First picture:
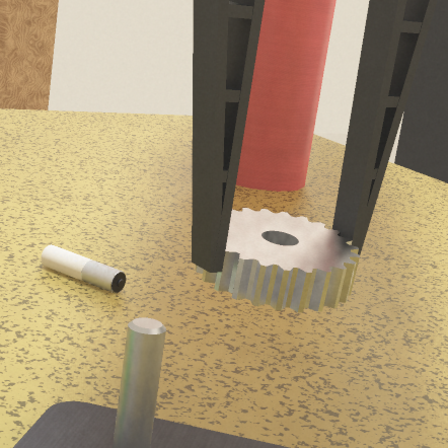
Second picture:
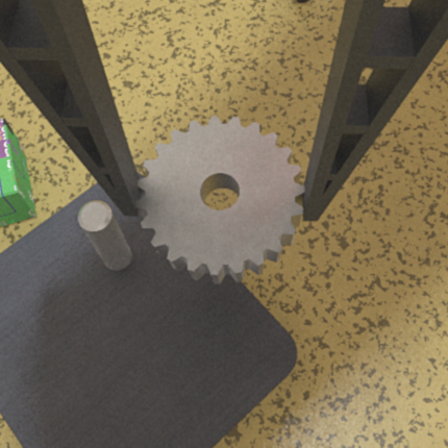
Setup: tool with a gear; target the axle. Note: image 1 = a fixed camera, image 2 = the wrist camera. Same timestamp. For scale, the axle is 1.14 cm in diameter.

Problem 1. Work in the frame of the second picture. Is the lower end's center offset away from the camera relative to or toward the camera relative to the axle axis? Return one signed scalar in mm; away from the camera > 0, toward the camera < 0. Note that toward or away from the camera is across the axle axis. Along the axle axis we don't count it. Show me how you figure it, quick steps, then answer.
The second picture: lower end at (222, 205), axle at (94, 214)
The first picture: lower end at (272, 276), axle at (147, 323)
Let g be the gap along the axis, d the offset away from the second picture's camera, and s the offset to the right in the second picture
s ≈ 40.4 mm
In the second picture it looks -16.5 mm out along the axis: 0.46 g + 0.86 d - 0.2 s = -16.5
In the first picture it looks 19.4 mm out along the axis: 0.94 g + 0.2 d + 0.28 s = 19.4
Solving: g = 12.1 mm, d = -16.2 mm
Answer: -16.2
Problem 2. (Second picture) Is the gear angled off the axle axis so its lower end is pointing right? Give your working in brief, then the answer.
Lower end at (222, 205)
10 mm back along its center line: (220, 194)
If it were straight, that would be at (221, 191)
The difference has a component of 2.2 px left
At about 3.32 px/mm, that's 2.2 / 3.32 = 0.7 mm
Its tail end leans asin(0.7 / 10) = 4° that way, so its lower end points right
Answer: yes
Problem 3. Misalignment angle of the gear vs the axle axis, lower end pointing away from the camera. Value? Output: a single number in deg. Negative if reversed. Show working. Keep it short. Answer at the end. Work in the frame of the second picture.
If it were straight, the gear would be seen about 25° from end-on
It's seen about 19° from end-on
Its tail end leans 25 - 19 = 6° toward the camera, so its lower end points away from the camera
Answer: 6
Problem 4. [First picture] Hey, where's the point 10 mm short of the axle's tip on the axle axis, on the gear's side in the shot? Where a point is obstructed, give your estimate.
(151, 291)
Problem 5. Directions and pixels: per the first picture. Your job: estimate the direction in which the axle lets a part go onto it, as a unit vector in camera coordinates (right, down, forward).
[-0.13, 0.95, 0.28]
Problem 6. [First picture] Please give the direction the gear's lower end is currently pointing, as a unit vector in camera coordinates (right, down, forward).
[-0.16, 0.91, 0.37]
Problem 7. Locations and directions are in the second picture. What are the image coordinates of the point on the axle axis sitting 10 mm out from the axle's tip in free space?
(87, 201)
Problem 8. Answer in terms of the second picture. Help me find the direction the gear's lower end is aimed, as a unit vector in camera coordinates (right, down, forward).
[0.04, 0.34, 0.94]
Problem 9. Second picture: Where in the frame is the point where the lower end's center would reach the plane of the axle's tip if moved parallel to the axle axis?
(223, 220)
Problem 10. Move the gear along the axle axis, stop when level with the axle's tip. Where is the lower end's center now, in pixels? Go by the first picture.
(266, 312)
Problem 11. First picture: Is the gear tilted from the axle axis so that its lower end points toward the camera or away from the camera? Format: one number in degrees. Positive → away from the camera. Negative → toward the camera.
6
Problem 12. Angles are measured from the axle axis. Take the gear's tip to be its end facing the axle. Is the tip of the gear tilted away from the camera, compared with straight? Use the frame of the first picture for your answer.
Yes
